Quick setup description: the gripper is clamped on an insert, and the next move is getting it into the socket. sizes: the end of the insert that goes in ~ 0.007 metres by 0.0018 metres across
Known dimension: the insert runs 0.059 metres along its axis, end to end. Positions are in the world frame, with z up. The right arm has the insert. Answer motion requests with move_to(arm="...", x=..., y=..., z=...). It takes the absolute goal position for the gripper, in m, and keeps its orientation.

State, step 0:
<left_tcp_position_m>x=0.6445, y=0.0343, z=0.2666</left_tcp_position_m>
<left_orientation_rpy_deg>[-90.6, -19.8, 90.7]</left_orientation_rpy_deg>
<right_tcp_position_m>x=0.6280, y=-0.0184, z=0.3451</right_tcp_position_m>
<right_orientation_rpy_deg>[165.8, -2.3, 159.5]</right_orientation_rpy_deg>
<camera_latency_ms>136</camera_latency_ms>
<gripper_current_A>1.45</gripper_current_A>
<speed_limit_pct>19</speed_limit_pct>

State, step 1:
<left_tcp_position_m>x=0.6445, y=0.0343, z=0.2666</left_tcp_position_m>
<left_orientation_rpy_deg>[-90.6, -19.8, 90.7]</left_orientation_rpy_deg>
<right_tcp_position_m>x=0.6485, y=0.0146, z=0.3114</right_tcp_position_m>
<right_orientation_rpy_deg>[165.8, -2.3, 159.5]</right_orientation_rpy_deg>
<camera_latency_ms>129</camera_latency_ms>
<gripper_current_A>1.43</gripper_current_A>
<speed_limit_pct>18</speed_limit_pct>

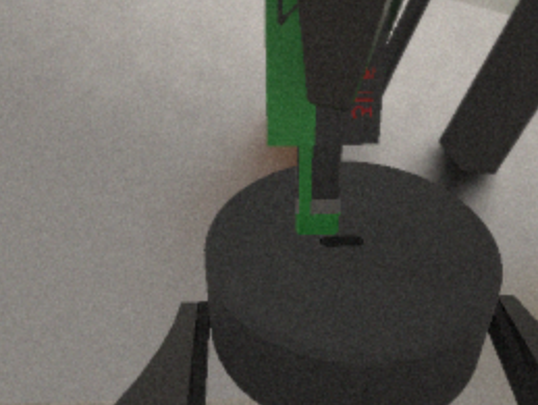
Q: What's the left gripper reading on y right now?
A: 0.0343 m
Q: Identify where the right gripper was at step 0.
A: x=0.6280, y=-0.0184, z=0.3451
